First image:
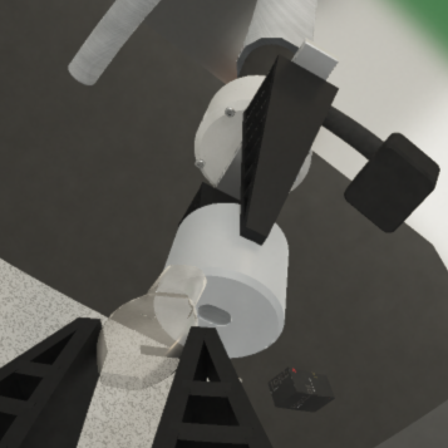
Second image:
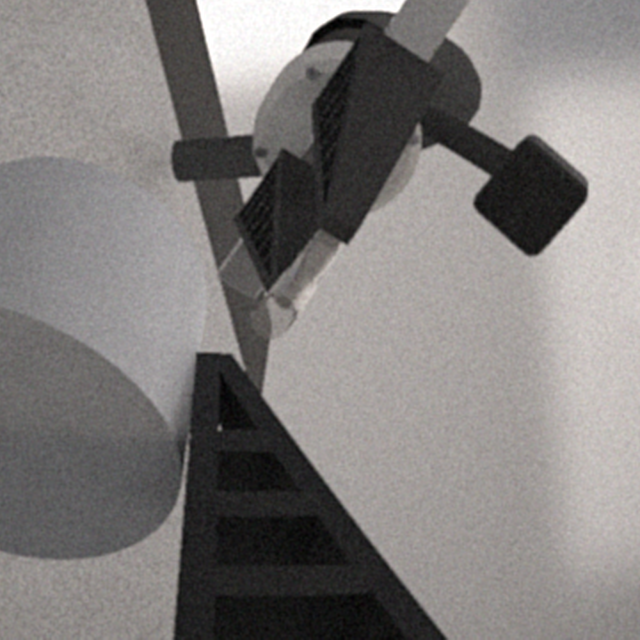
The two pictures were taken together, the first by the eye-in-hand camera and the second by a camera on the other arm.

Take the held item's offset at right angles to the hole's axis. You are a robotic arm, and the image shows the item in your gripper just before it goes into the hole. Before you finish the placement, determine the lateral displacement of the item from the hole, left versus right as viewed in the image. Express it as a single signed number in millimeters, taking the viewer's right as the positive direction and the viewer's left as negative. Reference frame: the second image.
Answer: +34.4 mm
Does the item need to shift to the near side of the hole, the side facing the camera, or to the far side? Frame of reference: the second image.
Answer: near
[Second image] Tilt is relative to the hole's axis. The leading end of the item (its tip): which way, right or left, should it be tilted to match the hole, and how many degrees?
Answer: Right, 19°
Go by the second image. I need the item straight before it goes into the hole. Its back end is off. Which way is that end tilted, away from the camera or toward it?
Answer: Away from the camera.
